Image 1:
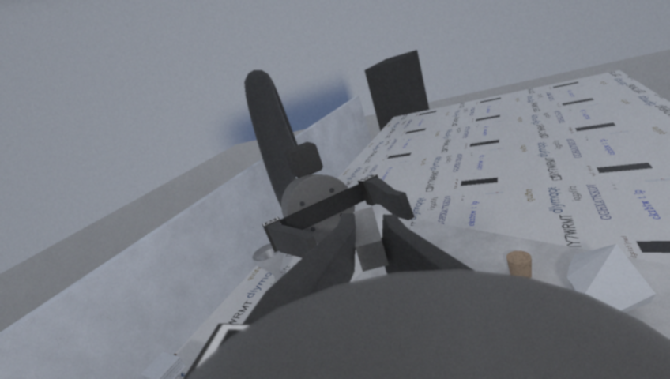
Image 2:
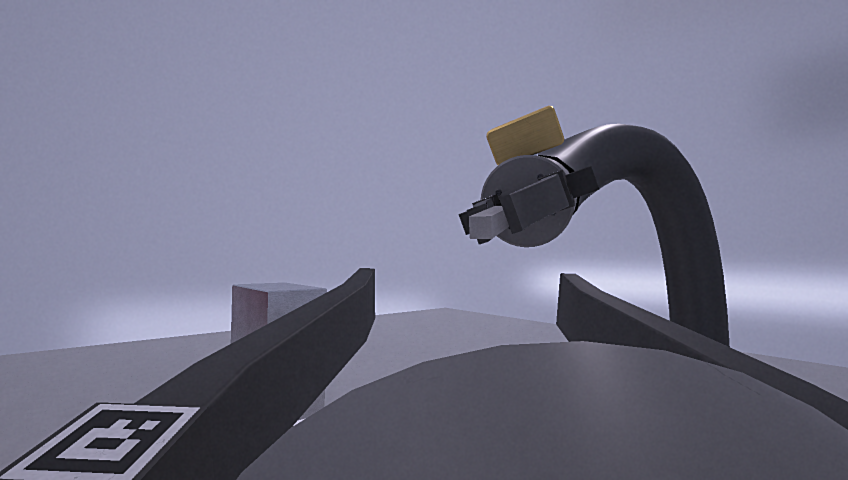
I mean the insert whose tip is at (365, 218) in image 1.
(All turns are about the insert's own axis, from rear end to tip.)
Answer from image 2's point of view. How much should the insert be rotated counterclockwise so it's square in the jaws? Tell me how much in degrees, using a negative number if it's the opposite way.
18
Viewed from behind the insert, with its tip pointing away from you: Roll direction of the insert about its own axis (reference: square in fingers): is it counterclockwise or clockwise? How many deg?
18° counterclockwise
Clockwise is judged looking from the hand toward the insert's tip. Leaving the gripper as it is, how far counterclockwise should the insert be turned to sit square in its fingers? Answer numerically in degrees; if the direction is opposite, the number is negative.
-18
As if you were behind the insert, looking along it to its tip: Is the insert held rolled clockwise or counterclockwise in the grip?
Counterclockwise
